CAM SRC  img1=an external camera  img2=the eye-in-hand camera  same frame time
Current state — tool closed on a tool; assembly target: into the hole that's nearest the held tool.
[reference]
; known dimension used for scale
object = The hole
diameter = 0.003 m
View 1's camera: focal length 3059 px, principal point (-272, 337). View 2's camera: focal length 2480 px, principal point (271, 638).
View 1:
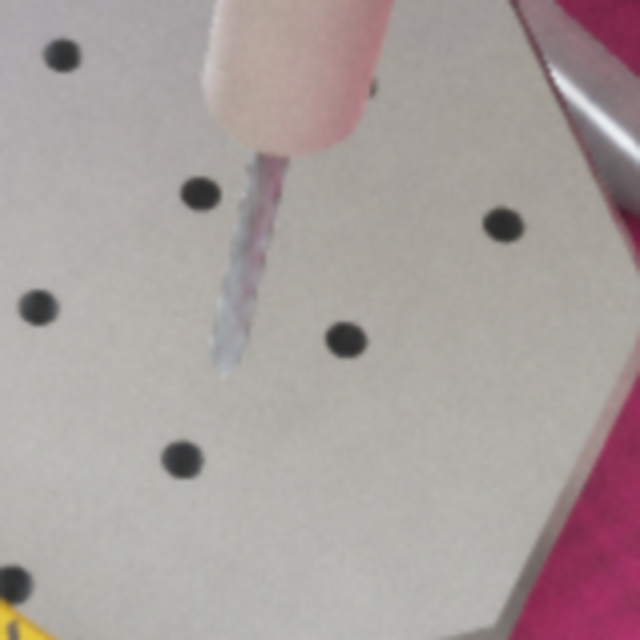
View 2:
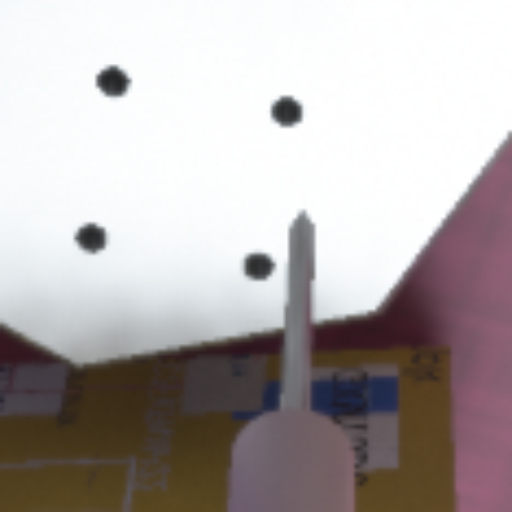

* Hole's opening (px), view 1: (182, 460)
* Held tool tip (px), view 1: (221, 375)
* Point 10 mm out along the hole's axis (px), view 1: (199, 392)
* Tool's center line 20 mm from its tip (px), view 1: (254, 225)
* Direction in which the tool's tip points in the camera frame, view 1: [0.05, 0.45, 0.89]
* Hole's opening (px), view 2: (287, 111)
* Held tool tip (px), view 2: (303, 209)
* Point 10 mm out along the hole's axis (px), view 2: (283, 162)
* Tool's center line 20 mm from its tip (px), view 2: (297, 341)
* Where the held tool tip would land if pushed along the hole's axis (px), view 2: (308, 124)
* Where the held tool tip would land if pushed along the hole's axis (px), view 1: (192, 487)
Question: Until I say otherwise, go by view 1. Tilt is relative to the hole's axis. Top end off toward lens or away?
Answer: toward
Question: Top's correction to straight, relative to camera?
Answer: 2.8° away from the camera.
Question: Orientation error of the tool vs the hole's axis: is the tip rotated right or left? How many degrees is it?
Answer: 1.0 degrees right
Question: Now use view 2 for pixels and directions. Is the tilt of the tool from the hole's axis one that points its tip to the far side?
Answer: No
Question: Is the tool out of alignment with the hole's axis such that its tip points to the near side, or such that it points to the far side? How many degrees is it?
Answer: 2.9 degrees to the near side
